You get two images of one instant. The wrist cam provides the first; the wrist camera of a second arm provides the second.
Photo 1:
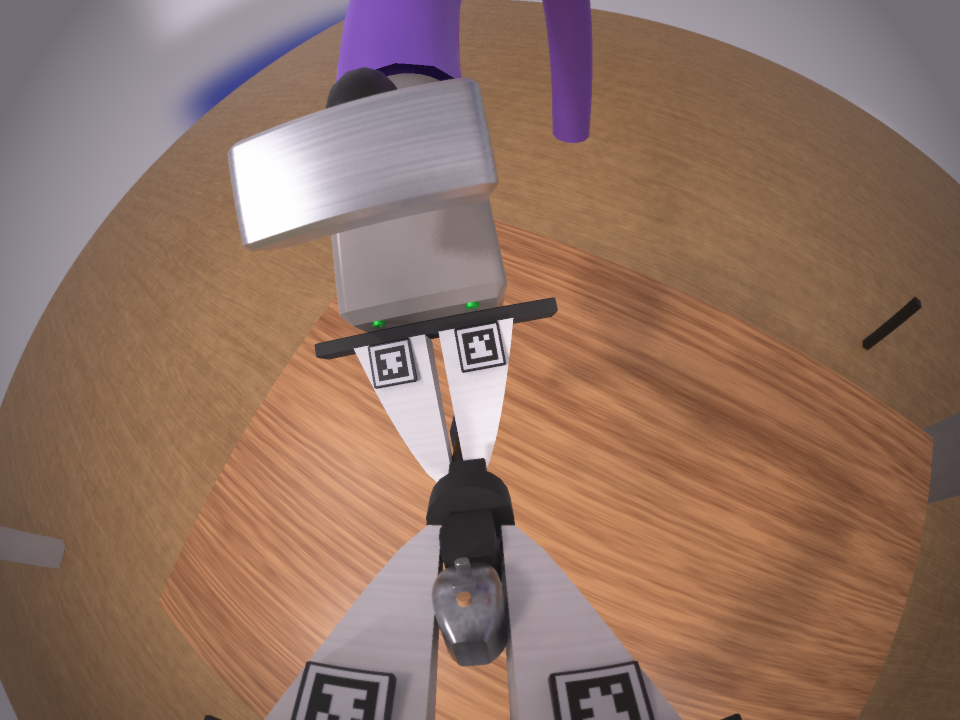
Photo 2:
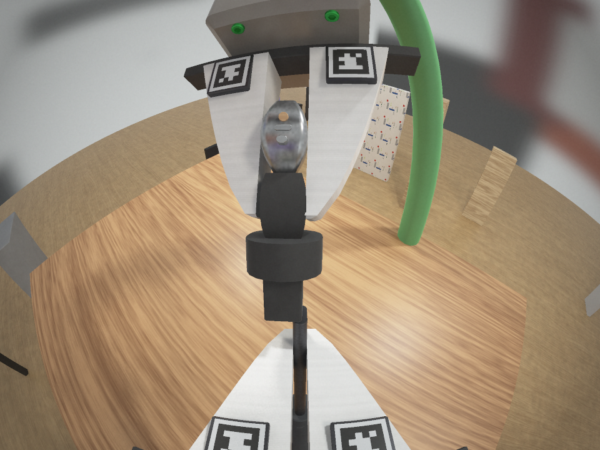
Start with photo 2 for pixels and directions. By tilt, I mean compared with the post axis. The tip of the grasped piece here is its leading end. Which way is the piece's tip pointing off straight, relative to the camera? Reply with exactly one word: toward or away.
toward
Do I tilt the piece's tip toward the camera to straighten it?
No.
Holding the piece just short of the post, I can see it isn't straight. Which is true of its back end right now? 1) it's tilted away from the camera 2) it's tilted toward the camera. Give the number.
1
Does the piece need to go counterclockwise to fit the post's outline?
Yes
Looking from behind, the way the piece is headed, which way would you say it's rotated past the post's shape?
Clockwise.
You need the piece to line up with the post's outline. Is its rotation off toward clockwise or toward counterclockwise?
It's off toward clockwise.
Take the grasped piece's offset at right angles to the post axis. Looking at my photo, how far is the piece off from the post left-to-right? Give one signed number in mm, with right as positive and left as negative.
-5 mm
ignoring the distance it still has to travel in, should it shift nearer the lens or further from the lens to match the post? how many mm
further from the lens, 2 mm
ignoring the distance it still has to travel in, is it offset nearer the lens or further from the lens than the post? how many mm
nearer the lens, 2 mm
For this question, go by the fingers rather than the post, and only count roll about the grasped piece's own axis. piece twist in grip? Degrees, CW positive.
-9°
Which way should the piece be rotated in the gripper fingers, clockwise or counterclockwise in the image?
Clockwise
